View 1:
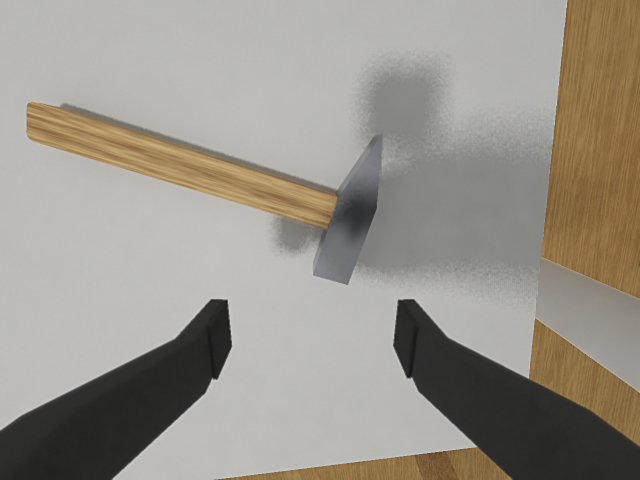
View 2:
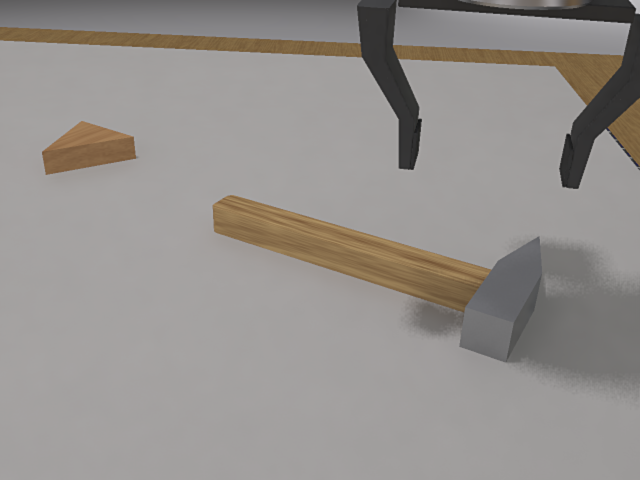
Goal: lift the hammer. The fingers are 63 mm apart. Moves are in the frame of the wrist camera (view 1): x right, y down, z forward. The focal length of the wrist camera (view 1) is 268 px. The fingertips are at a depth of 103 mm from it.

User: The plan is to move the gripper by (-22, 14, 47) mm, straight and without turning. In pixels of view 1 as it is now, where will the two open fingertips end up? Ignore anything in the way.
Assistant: (219, 321) and (332, 321)

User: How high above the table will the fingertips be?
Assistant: 49 mm

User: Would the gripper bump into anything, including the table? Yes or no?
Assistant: No
